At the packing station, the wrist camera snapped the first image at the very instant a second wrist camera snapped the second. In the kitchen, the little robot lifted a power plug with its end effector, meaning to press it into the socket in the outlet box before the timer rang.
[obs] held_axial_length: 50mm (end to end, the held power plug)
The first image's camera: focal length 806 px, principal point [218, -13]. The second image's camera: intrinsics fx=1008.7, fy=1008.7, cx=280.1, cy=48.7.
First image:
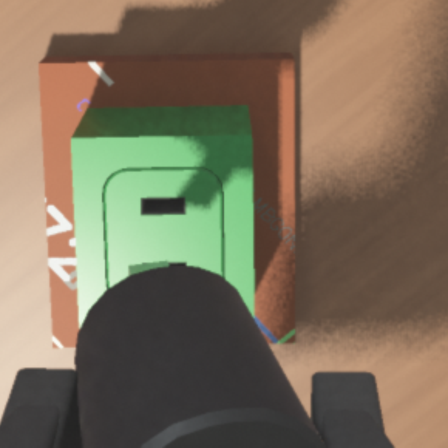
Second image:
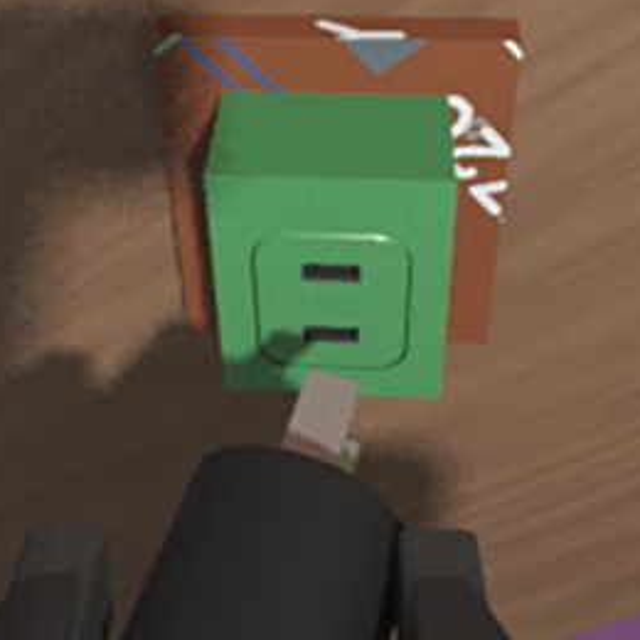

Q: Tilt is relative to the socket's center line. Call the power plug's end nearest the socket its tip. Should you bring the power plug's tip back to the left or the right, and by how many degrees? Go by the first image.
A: The right, 13°
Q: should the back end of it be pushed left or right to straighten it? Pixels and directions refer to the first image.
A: left
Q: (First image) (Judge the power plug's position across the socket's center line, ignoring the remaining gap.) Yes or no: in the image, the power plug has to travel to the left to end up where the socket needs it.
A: No
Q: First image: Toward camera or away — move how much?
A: 2.3 mm toward the camera.
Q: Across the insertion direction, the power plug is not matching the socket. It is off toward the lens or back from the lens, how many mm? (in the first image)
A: Back from the lens, 2.3 mm.
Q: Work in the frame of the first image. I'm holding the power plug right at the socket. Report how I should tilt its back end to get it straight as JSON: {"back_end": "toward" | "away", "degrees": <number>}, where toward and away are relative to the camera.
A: {"back_end": "away", "degrees": 4}
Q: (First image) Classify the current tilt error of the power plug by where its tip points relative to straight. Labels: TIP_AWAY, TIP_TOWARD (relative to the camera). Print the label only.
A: TIP_AWAY
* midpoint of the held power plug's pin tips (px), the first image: [148, 303]
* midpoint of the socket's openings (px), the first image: [164, 238]
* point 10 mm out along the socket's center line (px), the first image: [160, 265]
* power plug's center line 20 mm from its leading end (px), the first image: [171, 373]
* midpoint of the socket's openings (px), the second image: [331, 304]
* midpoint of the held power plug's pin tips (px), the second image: [335, 407]
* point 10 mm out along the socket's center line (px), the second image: [328, 361]
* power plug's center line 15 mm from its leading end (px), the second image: [300, 516]
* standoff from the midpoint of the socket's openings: 18.9 mm
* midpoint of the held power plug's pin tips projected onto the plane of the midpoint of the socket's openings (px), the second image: [340, 295]
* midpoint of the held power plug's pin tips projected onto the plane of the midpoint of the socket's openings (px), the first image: [157, 249]
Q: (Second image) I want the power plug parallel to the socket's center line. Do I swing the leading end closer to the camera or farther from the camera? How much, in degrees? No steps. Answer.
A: 2° farther
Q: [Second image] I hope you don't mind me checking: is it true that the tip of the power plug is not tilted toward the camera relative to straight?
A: No
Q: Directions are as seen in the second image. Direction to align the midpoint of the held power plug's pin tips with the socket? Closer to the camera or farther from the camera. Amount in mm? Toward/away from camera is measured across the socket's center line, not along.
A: 2.1 mm farther
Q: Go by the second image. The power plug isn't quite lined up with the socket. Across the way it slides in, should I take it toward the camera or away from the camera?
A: away
